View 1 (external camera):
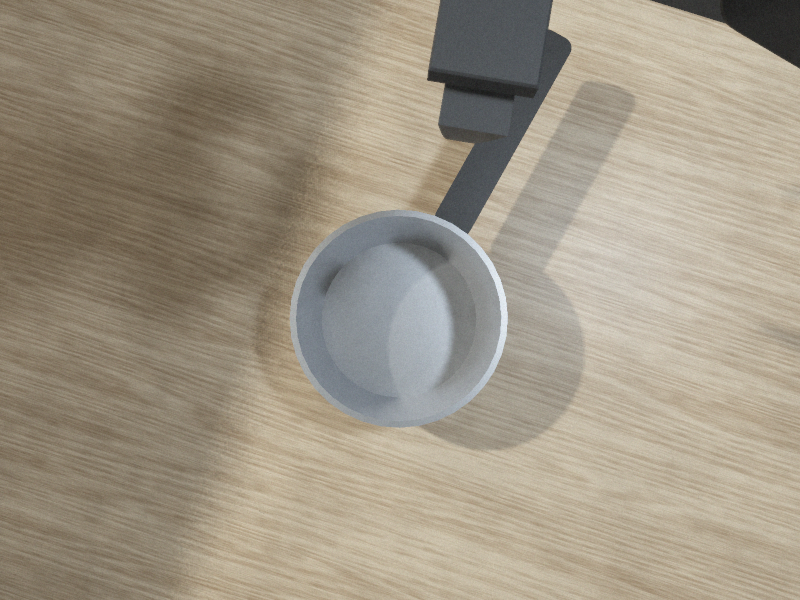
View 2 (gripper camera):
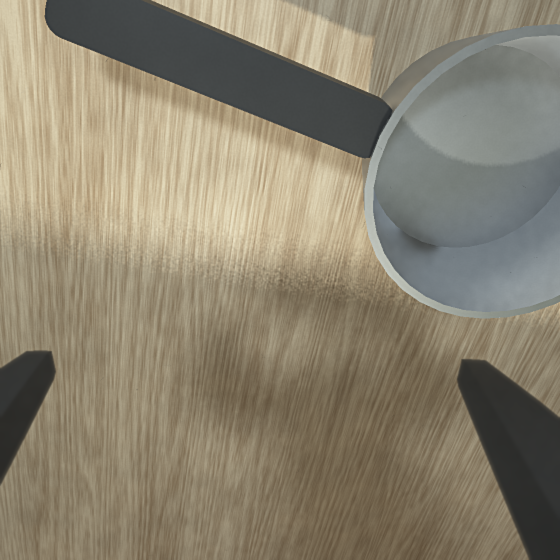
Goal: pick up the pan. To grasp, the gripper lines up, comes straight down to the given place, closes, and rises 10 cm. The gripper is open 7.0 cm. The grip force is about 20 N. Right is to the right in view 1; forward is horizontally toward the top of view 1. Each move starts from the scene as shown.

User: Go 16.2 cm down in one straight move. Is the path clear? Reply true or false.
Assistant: false

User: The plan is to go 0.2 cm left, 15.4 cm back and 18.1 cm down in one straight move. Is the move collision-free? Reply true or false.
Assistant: false

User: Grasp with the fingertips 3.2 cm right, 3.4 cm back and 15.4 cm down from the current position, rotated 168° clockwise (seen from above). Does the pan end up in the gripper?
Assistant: No

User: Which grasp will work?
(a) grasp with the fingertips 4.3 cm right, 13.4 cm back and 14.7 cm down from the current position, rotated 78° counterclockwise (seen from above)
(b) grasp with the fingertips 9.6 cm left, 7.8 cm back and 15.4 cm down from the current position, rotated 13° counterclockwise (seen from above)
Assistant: (a)

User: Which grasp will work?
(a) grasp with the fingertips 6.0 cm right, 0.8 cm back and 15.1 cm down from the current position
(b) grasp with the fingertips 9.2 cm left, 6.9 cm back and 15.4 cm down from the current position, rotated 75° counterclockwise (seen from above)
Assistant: (b)

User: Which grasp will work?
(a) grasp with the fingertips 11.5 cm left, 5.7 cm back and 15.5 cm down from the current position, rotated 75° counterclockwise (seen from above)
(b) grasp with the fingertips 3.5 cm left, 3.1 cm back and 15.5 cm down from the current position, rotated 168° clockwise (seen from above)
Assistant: (b)

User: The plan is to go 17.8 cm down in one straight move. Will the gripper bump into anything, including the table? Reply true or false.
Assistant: true
